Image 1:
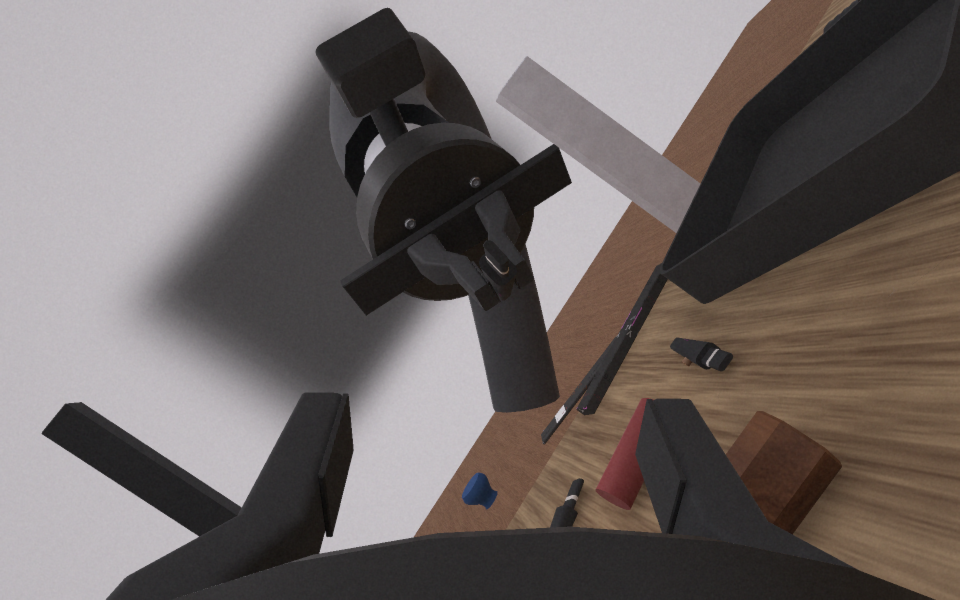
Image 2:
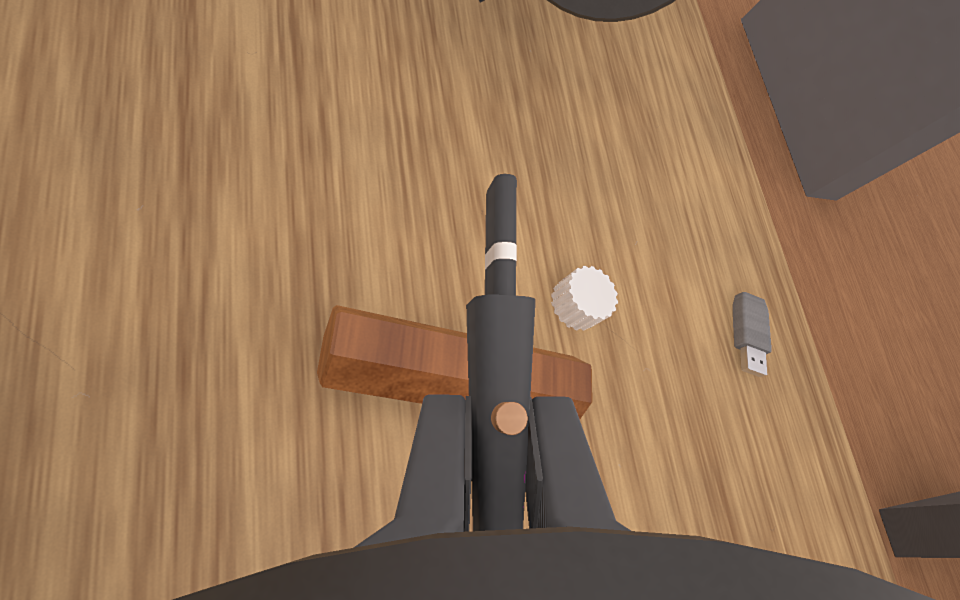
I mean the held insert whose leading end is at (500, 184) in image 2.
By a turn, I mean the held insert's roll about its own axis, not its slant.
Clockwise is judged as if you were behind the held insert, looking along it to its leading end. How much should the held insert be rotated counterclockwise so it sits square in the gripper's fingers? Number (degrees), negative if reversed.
+9

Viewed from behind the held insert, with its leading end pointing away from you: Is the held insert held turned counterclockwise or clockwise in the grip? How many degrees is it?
Clockwise, 9°
